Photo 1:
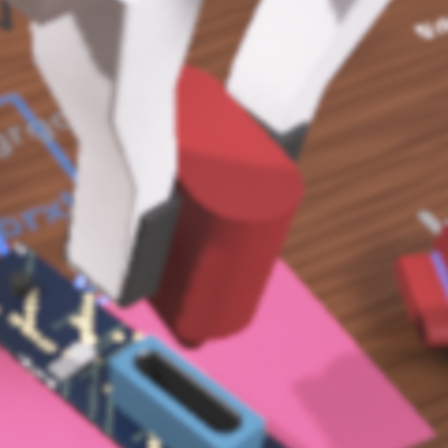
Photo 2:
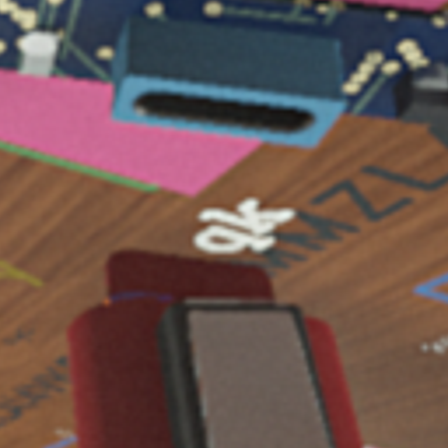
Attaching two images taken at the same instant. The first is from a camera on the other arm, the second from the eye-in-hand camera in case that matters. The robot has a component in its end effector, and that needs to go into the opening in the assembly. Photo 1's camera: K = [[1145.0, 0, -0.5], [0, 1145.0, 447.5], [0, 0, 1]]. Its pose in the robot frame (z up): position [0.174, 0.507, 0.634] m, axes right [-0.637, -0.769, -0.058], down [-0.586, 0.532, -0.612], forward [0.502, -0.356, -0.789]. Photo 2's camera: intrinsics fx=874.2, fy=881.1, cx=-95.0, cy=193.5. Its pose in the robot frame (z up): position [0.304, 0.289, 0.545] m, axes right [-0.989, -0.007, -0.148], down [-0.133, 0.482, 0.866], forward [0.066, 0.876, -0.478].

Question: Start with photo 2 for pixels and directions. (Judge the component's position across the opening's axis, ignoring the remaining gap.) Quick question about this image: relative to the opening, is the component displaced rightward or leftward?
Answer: It's displaced leftward.

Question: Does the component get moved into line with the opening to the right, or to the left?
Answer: right

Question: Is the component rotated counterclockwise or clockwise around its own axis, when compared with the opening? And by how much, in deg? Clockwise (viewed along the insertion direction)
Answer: 12.5° clockwise

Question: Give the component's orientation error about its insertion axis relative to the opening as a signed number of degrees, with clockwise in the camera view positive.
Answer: 12.5°

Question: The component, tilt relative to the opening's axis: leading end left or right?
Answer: Left

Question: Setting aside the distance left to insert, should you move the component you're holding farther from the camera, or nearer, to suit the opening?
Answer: Nearer

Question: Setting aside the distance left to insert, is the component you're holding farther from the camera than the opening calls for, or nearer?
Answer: Farther

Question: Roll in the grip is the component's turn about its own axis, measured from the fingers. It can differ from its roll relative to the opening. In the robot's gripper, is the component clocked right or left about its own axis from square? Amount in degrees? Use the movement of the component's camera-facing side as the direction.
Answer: 12.5° right

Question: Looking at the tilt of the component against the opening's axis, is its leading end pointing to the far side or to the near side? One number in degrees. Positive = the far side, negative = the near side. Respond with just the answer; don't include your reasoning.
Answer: +1.3

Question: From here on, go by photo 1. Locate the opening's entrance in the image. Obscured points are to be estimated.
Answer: (186, 390)

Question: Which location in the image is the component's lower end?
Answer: (161, 302)

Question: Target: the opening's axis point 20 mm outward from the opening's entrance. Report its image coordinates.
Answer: (194, 317)

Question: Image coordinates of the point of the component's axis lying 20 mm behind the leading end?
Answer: (185, 220)

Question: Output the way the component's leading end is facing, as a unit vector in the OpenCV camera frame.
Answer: [-0.08, 0.56, 0.82]

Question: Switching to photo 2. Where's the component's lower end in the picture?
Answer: (186, 265)

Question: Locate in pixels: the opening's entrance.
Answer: (222, 112)

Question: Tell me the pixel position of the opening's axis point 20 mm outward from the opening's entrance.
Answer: (226, 234)

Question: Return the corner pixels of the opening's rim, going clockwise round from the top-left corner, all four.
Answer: (142, 90), (317, 112), (300, 134), (133, 113)

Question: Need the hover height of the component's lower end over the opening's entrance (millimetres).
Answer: 23.4

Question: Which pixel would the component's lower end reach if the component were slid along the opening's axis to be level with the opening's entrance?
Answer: (185, 125)

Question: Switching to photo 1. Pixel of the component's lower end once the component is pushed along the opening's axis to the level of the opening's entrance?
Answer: (154, 389)

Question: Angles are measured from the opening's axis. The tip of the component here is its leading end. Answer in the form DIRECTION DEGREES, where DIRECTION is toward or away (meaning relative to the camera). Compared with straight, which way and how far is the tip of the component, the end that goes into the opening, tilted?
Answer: away 2.2

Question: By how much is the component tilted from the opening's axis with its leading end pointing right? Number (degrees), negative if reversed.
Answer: -8.2

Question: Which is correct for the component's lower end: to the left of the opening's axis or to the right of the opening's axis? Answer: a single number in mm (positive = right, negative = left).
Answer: -6.0

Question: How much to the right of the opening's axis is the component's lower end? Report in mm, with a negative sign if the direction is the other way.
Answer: -6.0
